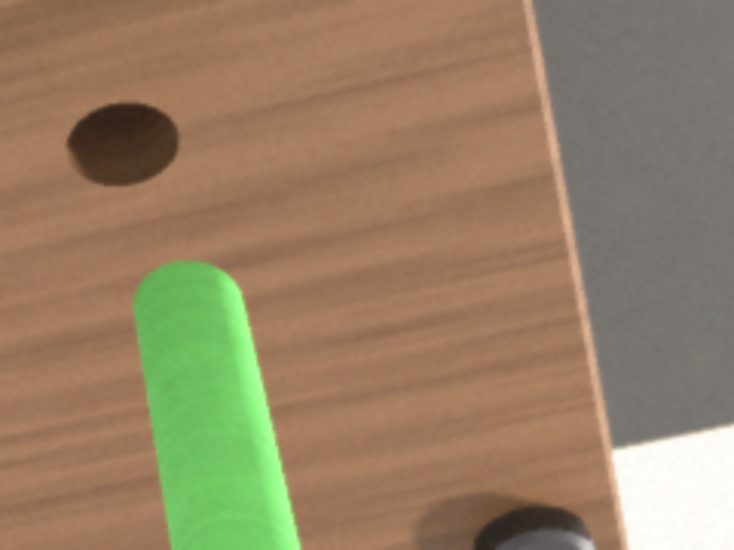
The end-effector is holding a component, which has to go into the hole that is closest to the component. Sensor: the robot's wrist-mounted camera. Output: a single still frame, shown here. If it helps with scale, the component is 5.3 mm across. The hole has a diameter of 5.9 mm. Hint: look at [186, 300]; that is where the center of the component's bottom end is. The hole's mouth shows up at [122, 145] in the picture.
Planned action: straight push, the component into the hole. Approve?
No. Tilt the component's back end 2.5° right and 12.9° away from the camera, pivoting on its leading end. Shift the component 1 mm left and 3 mm toward the camera. Then slide it straight in.
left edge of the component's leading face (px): [144, 307]
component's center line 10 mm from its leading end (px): [212, 433]
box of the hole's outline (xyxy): [66, 102, 179, 186]
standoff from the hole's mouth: 8 mm
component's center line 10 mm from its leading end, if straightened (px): [231, 469]
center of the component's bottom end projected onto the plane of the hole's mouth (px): [156, 186]
